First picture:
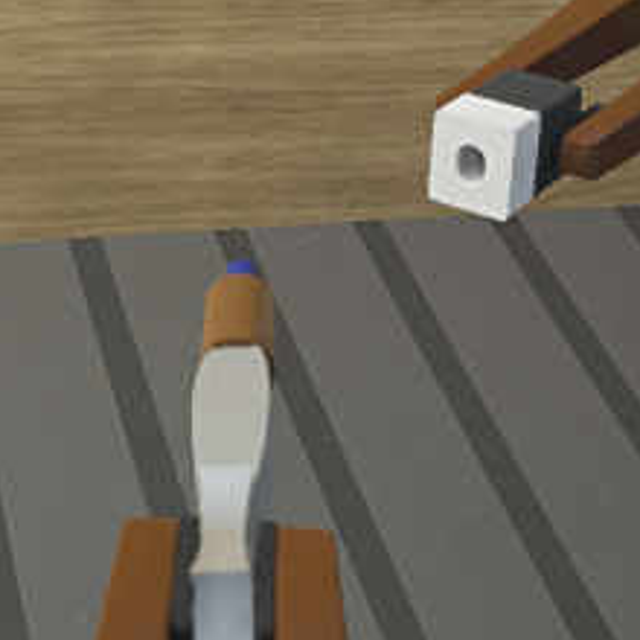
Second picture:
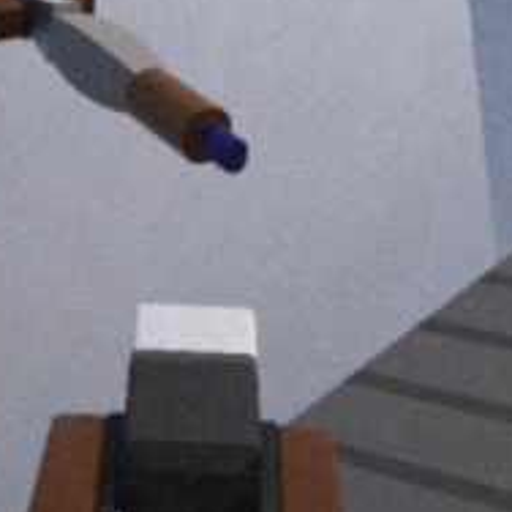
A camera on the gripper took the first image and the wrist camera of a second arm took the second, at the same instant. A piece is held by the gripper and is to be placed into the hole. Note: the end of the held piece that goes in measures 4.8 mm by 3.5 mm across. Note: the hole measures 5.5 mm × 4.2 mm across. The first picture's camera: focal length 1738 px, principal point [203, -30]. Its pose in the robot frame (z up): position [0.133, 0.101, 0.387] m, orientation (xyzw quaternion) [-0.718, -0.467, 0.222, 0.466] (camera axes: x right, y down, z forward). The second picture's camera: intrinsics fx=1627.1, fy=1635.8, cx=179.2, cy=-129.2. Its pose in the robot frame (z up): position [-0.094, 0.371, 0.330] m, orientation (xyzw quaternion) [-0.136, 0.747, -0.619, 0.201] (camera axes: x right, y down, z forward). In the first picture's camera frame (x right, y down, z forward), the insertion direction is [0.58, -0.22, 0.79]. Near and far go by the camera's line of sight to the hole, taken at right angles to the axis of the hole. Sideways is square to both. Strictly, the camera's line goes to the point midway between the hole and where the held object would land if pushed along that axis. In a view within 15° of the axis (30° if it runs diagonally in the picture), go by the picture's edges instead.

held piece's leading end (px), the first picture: [242, 277]
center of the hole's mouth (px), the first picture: [470, 165]
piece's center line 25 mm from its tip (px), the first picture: [236, 386]
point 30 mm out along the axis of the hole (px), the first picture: [359, 239]
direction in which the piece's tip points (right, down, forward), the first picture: [0.05, -0.28, 0.96]
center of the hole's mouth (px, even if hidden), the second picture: [191, 365]
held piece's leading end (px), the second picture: [237, 157]
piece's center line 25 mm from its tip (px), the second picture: [138, 86]
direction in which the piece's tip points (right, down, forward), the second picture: [0.52, 0.26, -0.81]
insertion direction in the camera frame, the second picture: [-0.02, 0.26, -0.96]
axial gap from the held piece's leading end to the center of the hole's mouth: 47.9 mm
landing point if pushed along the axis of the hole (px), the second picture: [244, 366]
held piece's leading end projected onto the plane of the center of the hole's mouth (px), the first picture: [436, 154]
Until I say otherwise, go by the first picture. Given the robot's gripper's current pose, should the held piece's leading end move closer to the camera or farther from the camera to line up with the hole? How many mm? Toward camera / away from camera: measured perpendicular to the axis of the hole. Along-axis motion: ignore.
3.7 mm closer
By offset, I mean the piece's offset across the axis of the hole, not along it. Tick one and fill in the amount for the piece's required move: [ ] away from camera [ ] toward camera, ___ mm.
Toward camera, 3.7 mm
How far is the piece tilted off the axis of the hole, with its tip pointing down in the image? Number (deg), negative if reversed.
-22
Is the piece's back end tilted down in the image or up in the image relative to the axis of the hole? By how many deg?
22° down
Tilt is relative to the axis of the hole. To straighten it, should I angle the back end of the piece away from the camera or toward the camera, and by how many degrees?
Away from the camera, 25 degrees
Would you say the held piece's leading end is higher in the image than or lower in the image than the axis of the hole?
higher
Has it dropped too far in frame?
No
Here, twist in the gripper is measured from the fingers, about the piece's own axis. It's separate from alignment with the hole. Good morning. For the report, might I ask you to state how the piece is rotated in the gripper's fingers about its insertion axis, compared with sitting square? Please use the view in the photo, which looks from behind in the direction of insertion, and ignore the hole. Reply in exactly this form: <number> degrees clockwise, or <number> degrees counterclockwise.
7 degrees counterclockwise
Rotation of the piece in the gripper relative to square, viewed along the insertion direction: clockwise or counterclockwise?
Counterclockwise
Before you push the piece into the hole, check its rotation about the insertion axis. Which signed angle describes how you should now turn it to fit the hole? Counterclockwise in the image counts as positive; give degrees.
-7°
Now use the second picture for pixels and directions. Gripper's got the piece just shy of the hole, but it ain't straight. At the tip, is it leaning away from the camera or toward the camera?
Away
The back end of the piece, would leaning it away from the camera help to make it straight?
Yes
